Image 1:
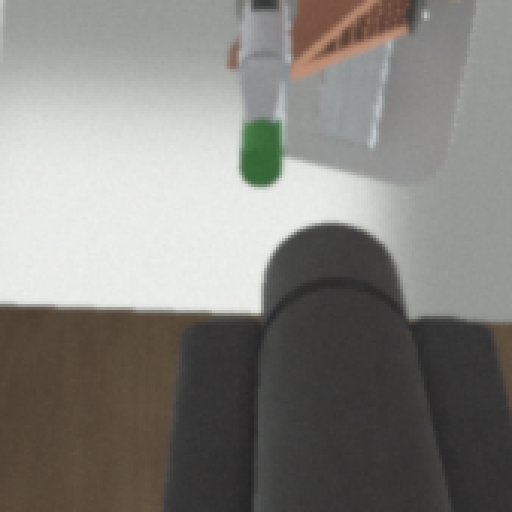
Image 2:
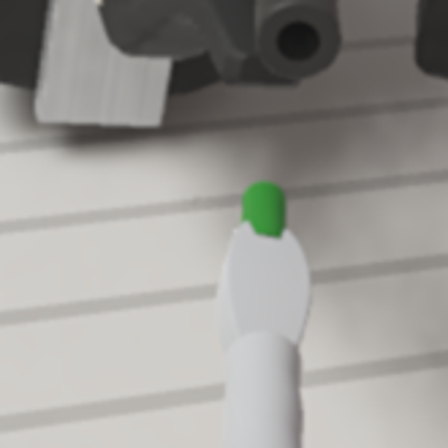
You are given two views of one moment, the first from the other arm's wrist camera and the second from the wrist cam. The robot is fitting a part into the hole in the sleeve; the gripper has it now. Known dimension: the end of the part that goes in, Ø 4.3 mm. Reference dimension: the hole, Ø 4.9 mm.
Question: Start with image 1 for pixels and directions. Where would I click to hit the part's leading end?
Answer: [261, 167]
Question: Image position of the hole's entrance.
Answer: [330, 284]
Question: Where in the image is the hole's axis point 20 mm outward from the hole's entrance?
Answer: [318, 168]
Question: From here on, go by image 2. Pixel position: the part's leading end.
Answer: [263, 199]
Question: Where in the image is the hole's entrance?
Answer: [298, 41]
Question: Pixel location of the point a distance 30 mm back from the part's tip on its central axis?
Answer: [263, 384]
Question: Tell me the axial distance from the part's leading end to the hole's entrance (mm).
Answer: 27 mm
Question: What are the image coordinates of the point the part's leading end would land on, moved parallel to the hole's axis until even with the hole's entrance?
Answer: [263, 79]
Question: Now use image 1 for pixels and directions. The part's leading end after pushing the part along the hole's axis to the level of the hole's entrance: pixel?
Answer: [255, 324]
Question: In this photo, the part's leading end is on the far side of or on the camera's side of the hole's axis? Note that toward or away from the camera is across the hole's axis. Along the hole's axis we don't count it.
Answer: far side
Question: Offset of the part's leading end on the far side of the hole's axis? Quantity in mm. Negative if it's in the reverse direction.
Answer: 3
